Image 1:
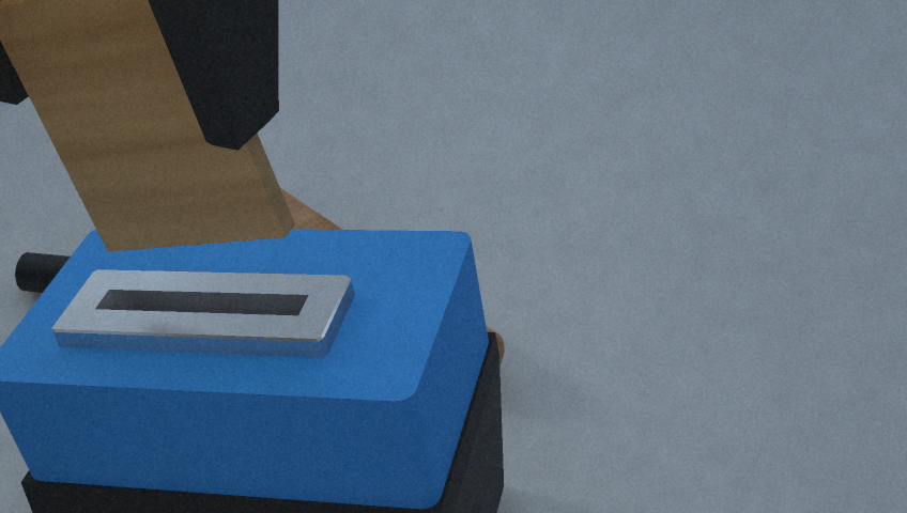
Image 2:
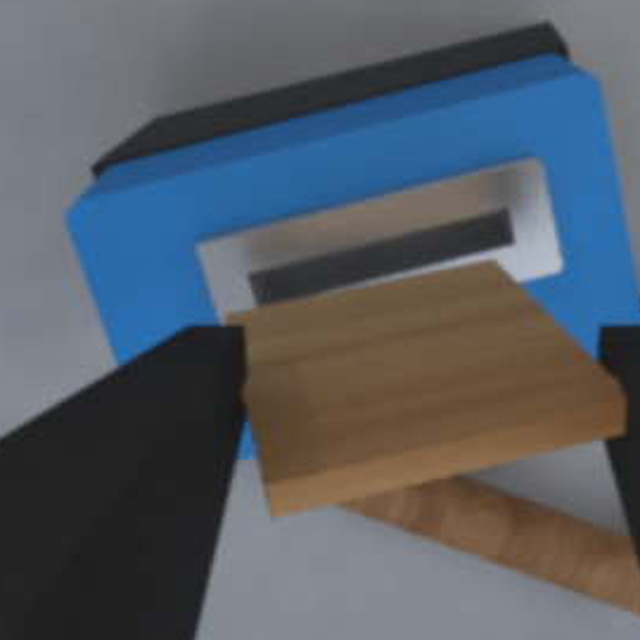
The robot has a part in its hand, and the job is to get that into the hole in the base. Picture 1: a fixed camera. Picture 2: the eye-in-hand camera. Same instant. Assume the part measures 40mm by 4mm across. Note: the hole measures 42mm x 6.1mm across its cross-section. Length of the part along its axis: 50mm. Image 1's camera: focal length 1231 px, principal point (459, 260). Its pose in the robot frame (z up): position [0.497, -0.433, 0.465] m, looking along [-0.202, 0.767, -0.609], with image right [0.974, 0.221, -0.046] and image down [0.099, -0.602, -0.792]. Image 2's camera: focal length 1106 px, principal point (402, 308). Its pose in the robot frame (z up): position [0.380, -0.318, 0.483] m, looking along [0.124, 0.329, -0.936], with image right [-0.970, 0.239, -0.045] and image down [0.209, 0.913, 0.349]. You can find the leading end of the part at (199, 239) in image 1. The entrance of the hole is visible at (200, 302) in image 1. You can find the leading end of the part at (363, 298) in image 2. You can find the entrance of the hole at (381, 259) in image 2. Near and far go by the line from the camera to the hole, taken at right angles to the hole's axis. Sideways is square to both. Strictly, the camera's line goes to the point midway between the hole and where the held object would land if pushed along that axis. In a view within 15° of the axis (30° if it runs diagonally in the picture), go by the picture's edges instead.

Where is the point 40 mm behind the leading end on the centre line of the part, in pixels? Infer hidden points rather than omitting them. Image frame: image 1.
(106, 38)
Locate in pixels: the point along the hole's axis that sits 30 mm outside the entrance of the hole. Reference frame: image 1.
(154, 168)
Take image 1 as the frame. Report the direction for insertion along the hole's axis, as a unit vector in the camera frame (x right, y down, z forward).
[0.14, 0.80, 0.59]
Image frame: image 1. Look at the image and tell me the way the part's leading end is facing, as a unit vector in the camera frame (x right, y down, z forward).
[0.29, 0.83, 0.48]
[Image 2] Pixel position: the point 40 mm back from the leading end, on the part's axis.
(433, 418)
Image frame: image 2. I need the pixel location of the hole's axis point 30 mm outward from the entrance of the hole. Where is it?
(389, 324)
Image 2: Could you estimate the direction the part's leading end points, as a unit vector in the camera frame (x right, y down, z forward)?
[-0.23, -0.34, 0.91]
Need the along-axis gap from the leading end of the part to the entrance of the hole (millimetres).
14 mm
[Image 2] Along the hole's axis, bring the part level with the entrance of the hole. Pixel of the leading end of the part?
(361, 269)
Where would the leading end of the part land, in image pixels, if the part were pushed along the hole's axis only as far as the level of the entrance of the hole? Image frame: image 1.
(219, 299)
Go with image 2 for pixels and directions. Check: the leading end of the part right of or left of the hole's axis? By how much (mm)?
Left, 3 mm
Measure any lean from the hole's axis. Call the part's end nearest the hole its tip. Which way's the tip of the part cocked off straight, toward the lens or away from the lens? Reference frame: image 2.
Toward
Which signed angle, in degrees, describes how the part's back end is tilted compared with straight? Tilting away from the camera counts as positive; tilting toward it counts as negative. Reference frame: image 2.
+2°
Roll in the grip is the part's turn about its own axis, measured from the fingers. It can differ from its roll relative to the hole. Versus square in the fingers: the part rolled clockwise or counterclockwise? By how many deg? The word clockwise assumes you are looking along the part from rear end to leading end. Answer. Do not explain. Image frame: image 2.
Counterclockwise, 8°
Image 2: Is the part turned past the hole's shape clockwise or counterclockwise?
clockwise
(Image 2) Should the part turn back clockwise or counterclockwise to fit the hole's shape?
counterclockwise
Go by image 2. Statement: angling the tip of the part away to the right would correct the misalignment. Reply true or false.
true
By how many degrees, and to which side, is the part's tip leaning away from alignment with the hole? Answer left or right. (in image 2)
10 degrees, left
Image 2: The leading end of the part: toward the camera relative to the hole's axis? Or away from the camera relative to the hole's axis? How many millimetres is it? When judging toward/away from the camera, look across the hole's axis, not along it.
Away, 1 mm
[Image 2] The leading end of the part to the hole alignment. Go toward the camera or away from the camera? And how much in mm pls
Toward, 1 mm
